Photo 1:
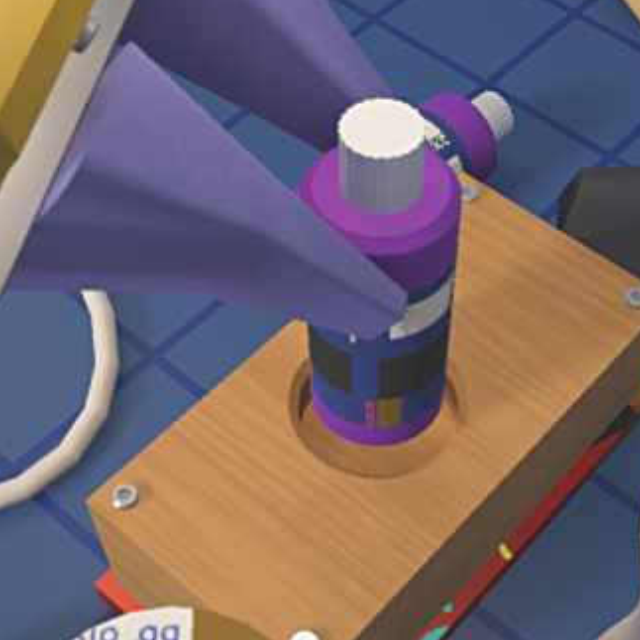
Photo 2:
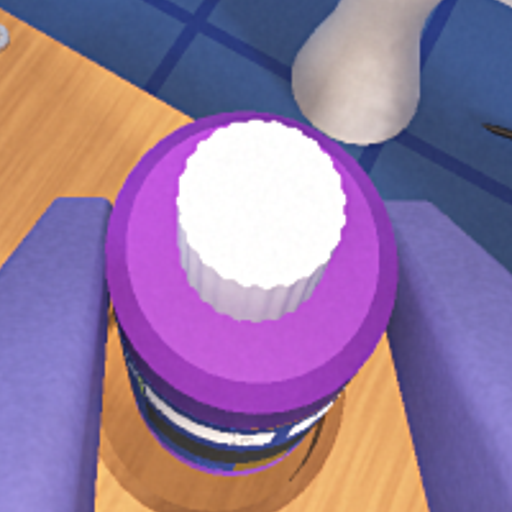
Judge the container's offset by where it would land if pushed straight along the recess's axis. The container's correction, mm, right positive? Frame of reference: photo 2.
-1.8 mm
